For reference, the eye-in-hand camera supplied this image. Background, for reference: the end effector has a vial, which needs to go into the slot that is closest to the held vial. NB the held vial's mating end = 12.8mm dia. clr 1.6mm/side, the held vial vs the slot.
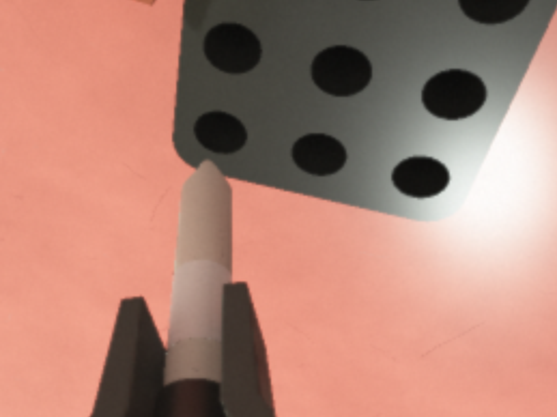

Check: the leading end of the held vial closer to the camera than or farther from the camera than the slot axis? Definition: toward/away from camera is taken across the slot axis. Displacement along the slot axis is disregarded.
Closer

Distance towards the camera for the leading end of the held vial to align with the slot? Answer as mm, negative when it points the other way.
-10.1

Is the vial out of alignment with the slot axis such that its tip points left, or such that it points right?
Left

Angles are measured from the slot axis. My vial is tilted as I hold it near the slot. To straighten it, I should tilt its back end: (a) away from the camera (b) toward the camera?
a

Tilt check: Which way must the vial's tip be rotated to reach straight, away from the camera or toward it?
The tip must be rotated 7° toward the camera.

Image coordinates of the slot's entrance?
x=220, y=133

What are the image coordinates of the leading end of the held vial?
x=208, y=165

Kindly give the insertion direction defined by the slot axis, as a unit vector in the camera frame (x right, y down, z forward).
[0.23, -0.65, 0.72]

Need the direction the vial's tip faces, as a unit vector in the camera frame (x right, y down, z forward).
[0.04, -0.61, 0.79]

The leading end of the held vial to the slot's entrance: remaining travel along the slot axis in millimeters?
25.8 mm

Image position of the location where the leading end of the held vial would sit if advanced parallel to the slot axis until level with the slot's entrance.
x=228, y=107

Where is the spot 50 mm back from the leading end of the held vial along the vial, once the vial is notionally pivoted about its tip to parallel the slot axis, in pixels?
x=154, y=317
